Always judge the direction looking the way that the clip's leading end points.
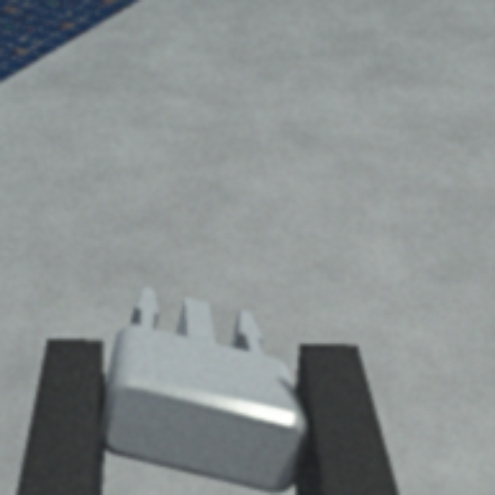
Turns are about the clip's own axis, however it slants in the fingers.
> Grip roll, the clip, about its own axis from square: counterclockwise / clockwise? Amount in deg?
clockwise, 13°
